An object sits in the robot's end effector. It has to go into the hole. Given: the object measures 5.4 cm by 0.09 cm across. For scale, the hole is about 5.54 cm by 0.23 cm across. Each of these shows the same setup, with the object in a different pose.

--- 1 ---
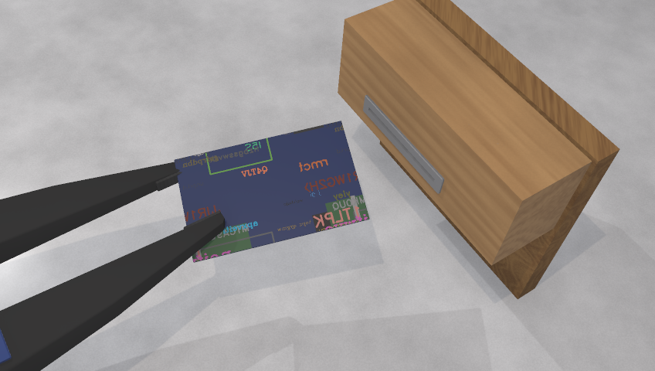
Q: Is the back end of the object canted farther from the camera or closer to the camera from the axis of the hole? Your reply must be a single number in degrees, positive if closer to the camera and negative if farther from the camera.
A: -17.1
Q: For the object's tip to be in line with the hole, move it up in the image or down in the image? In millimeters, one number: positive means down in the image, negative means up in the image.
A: -1.7
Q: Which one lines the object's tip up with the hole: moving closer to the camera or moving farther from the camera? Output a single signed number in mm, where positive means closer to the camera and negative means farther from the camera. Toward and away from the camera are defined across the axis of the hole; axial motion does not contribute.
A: 2.6
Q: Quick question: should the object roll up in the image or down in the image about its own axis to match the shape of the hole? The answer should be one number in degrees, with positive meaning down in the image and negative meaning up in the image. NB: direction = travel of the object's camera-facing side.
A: -13.7
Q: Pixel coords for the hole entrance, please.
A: (400, 143)
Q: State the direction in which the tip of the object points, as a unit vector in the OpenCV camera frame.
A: [0.97, -0.23, 0.08]

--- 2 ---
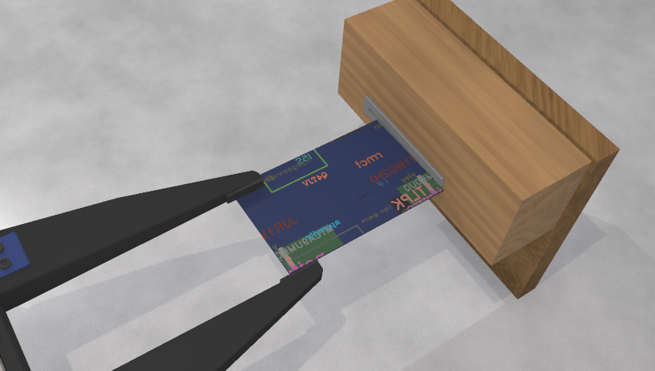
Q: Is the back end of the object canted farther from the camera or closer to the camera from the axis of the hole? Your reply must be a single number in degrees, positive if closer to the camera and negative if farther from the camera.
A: 0.1
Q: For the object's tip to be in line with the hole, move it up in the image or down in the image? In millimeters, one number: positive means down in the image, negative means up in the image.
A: -6.7
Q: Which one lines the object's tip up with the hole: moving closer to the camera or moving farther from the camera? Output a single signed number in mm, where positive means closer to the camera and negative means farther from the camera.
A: -6.7
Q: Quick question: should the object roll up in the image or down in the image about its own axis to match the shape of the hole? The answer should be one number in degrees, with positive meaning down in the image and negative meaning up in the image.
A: 1.5
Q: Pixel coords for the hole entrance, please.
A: (400, 143)
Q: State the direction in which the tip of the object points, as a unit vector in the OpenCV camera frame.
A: [0.83, -0.41, 0.37]

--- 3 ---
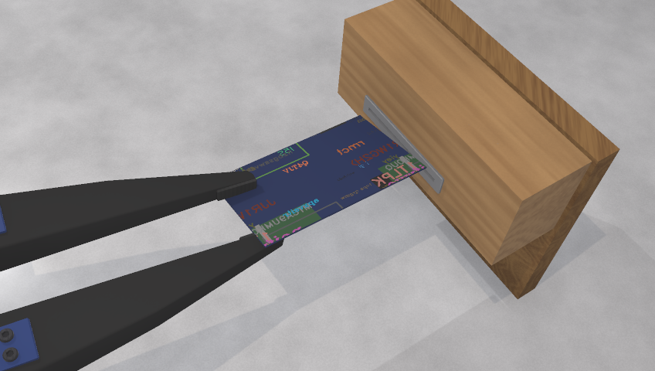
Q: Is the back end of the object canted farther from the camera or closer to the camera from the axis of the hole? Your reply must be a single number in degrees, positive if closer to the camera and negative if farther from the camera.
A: 0.3
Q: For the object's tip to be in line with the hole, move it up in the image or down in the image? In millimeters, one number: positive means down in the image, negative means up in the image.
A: 3.2
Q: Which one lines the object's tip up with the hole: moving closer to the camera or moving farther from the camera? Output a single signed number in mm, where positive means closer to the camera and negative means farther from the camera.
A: -7.7
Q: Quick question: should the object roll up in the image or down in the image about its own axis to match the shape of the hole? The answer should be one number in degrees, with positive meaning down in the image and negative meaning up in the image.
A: 14.5
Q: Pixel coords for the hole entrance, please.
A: (400, 143)
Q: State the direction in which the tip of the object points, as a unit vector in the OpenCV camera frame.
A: [0.84, -0.40, 0.37]
